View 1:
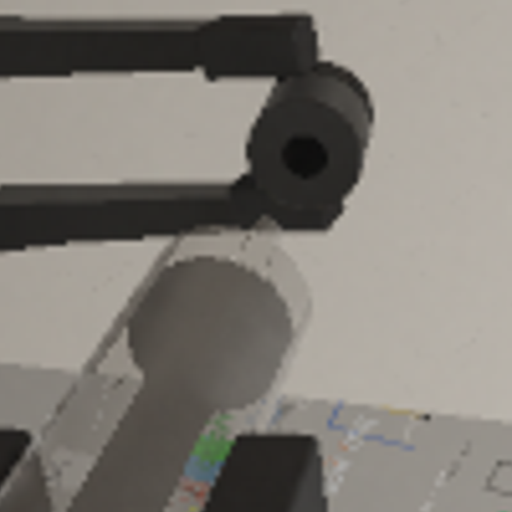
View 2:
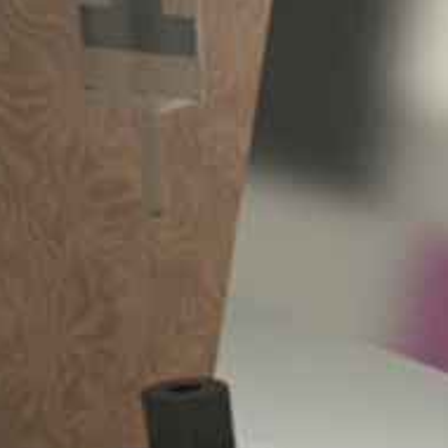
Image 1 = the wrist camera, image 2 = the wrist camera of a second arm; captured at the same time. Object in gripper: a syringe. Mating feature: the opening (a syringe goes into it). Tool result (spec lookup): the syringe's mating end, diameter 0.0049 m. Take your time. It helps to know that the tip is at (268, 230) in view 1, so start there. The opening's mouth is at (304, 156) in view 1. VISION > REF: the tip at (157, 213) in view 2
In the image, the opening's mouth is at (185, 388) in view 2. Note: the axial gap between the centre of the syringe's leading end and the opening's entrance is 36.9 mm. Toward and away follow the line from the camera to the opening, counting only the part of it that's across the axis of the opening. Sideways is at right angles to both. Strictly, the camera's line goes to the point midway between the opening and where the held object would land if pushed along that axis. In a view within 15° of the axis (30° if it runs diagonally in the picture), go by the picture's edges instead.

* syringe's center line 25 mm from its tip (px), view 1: (223, 313)
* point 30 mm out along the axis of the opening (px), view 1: (283, 214)
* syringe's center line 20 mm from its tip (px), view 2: (146, 100)
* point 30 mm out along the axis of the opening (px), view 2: (165, 248)
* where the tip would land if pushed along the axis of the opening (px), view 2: (183, 390)
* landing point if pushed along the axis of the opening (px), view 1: (296, 157)

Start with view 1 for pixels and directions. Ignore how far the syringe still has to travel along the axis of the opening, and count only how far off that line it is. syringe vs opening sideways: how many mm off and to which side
1.2 mm, left

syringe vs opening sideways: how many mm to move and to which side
1.2 mm, right

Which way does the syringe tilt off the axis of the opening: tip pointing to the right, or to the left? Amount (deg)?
4° right

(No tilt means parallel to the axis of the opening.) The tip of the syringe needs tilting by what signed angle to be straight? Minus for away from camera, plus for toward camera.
-8°
